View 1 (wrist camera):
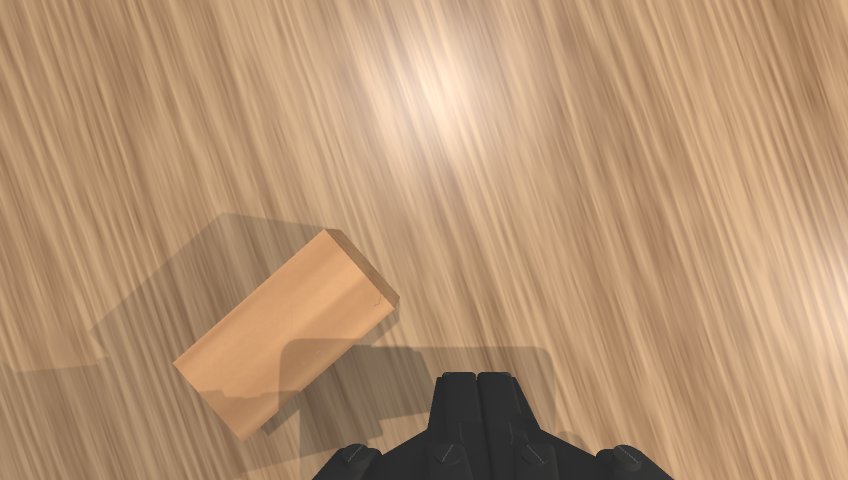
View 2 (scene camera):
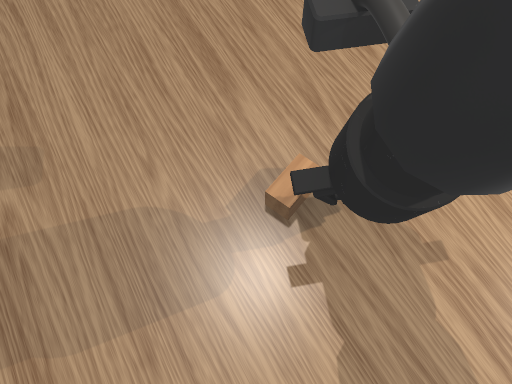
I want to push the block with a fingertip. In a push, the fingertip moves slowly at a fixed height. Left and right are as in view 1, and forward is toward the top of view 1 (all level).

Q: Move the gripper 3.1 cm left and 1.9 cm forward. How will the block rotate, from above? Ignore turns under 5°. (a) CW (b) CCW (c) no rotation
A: b

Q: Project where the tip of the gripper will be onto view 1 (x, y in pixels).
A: (331, 314)

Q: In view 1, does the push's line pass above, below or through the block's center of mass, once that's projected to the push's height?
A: Above it

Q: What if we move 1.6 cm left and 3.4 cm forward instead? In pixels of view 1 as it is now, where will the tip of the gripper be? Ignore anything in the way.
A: (402, 246)
